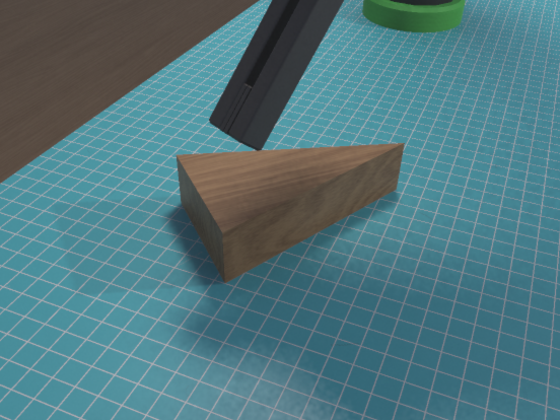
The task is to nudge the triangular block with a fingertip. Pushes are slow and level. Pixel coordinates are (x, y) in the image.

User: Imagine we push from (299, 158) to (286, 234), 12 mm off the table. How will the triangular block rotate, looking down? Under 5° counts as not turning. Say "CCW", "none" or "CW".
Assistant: CW
